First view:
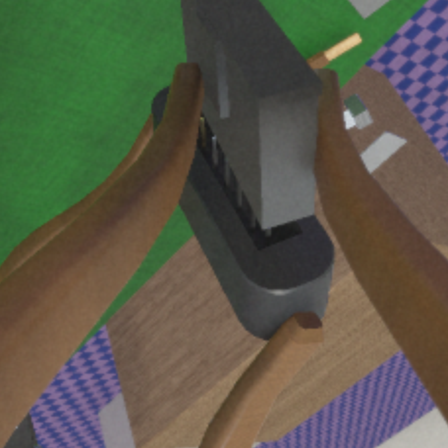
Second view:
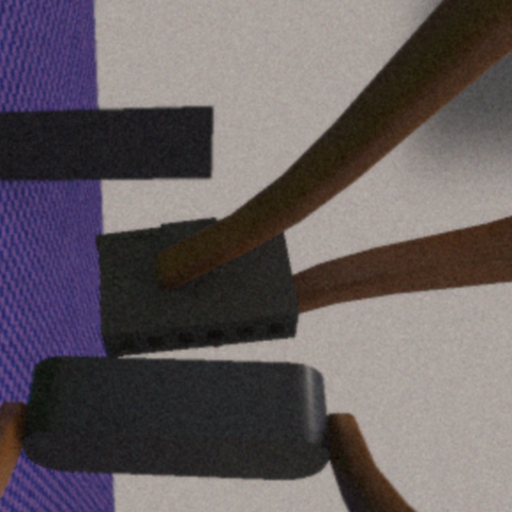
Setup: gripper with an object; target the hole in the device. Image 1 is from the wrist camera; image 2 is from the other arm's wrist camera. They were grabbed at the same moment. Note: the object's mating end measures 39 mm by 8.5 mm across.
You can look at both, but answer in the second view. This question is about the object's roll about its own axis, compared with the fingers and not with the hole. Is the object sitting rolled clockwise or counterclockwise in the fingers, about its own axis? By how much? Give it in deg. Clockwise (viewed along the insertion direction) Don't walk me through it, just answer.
counterclockwise, 22.4°
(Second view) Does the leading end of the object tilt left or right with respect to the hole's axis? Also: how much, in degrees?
right, 5.8°
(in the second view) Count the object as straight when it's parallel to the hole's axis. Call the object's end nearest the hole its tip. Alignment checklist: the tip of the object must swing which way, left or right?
left
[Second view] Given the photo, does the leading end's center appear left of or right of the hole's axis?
right
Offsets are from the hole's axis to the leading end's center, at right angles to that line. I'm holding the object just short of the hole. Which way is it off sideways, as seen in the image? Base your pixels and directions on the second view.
Right.
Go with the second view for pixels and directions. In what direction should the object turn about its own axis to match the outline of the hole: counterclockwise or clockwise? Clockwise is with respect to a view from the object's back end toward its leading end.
counterclockwise
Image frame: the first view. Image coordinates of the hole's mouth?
(233, 163)
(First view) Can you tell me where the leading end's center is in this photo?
(245, 144)
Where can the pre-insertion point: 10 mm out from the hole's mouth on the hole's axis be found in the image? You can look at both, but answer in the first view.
(233, 126)
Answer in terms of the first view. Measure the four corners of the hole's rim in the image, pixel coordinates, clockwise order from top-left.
(173, 105), (212, 93), (303, 232), (258, 250)
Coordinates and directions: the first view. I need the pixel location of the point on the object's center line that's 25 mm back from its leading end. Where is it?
(239, 22)
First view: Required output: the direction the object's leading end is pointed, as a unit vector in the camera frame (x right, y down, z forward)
[0.05, 0.79, 0.61]
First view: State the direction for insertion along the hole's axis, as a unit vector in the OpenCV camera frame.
[0.01, 0.73, 0.68]
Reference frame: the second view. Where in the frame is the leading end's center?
(199, 336)
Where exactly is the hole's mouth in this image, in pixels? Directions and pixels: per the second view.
(169, 383)
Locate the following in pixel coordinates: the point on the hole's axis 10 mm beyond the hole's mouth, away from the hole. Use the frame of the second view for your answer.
(171, 341)
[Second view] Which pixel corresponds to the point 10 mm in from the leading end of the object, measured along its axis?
(195, 297)
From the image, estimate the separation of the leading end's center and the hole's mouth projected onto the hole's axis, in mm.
11.0 mm
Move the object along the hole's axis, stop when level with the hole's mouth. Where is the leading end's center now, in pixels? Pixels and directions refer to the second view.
(198, 383)
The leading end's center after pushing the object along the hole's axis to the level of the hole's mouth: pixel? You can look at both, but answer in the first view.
(244, 185)
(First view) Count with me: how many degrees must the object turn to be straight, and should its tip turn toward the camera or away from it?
5.1 degrees, away from the camera.
